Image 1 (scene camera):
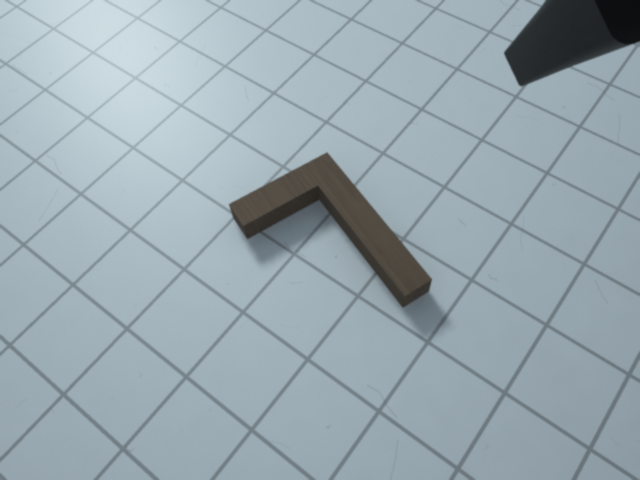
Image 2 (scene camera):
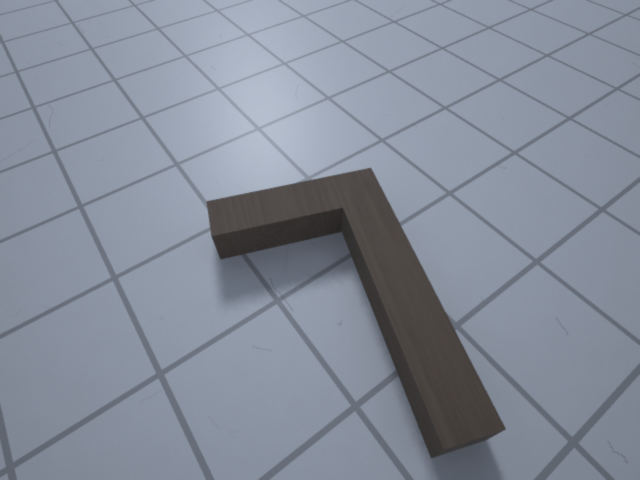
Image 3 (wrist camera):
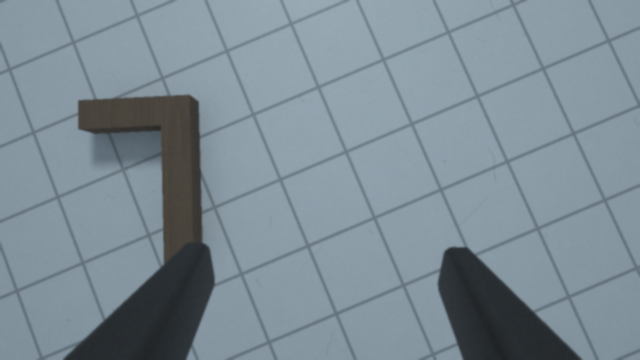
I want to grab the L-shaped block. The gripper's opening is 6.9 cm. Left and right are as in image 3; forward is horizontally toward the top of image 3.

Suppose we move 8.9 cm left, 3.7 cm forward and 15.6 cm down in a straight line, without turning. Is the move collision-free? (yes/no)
no
